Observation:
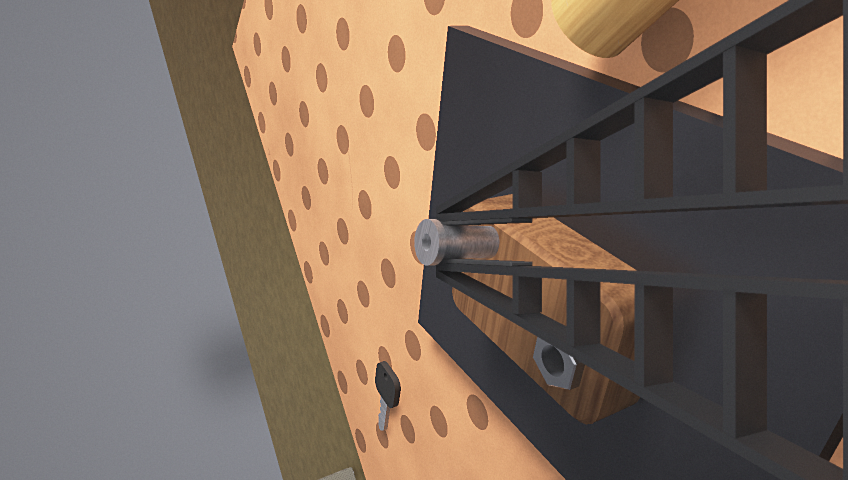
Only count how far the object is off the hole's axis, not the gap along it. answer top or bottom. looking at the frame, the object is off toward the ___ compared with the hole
top
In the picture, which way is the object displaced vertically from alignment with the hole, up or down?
Up
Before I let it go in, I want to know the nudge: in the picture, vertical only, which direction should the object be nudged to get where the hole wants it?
Down
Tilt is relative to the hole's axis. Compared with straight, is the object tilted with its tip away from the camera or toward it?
It's tilted with its tip away from the camera.
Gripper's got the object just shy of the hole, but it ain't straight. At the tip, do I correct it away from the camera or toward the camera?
Toward
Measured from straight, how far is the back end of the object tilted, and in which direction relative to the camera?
5°, toward the camera
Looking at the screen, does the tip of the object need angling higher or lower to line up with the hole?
Higher
